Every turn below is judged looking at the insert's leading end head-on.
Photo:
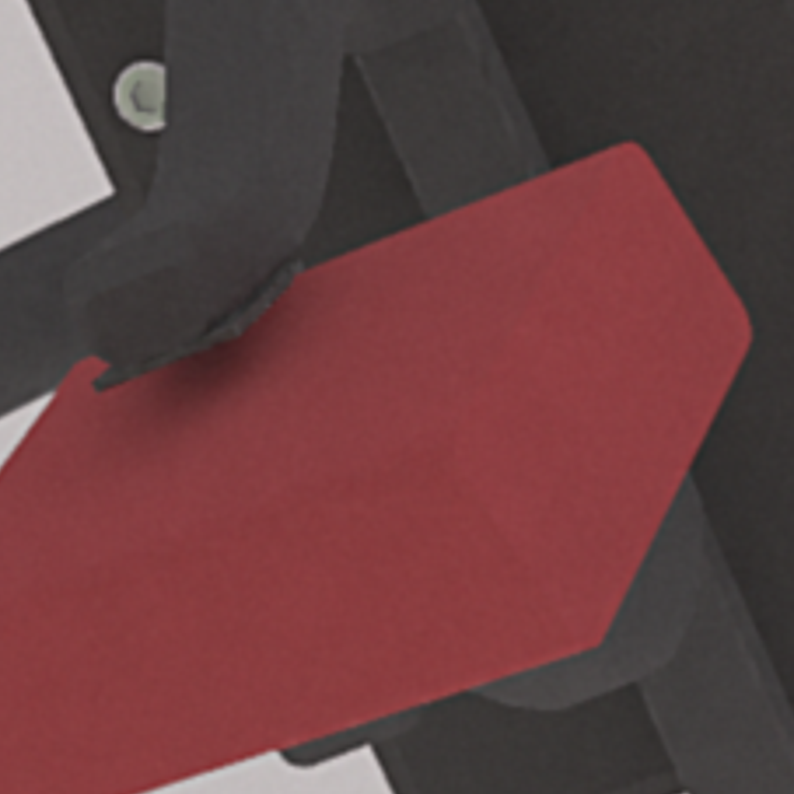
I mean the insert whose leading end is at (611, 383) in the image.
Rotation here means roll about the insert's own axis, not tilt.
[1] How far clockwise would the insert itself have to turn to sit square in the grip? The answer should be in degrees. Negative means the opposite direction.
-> 14
